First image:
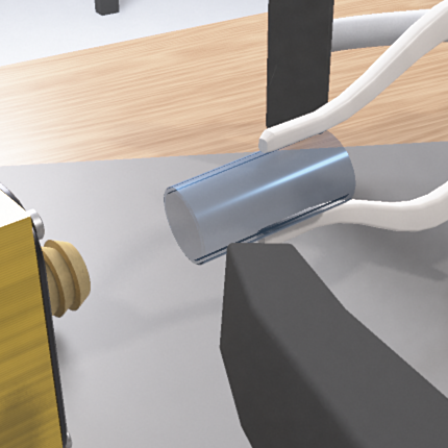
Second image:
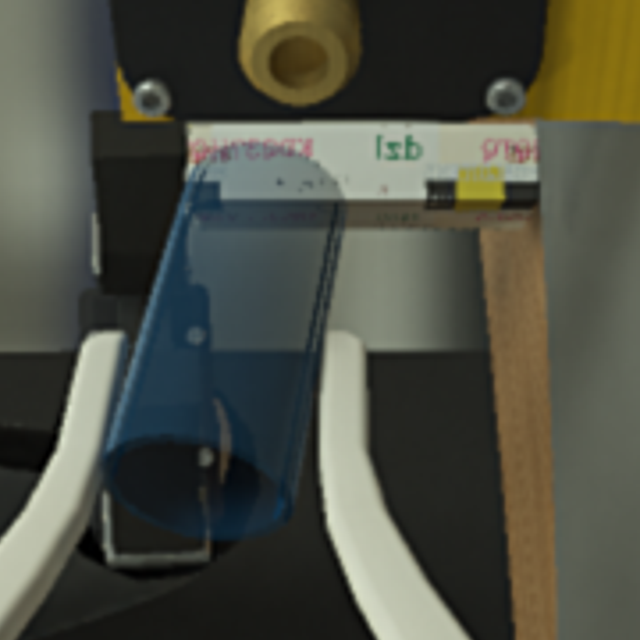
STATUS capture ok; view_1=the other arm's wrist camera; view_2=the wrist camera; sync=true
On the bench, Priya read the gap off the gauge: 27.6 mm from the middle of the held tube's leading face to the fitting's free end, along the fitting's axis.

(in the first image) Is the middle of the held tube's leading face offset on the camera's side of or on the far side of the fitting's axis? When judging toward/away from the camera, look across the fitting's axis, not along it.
camera's side

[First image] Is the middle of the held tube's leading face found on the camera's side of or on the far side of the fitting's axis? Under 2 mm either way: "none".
camera's side
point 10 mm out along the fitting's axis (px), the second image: (296, 98)

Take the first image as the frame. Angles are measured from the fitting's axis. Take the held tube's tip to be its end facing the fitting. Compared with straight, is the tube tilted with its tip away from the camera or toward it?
It's tilted with its tip away from the camera.

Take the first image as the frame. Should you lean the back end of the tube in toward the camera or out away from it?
away
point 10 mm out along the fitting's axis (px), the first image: (111, 254)
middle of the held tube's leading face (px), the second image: (266, 202)
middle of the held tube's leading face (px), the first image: (183, 226)
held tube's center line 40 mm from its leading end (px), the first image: (322, 168)
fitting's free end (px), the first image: (75, 269)
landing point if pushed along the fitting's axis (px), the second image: (277, 91)
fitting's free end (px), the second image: (298, 63)
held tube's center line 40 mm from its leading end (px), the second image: (200, 474)
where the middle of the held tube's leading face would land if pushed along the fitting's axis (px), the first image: (84, 266)
